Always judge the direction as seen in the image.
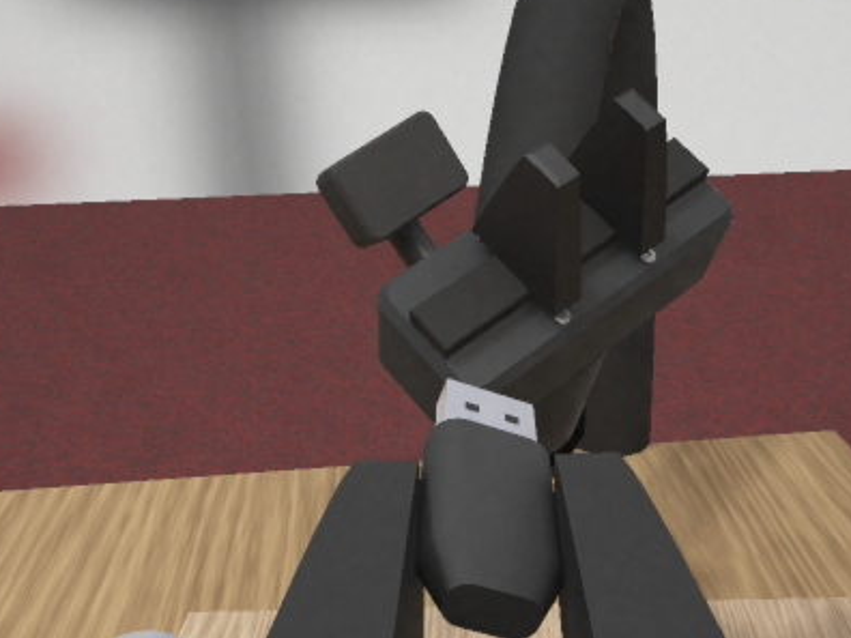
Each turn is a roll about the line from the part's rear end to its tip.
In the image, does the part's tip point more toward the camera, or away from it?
away

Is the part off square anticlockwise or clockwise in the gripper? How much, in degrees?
22° clockwise
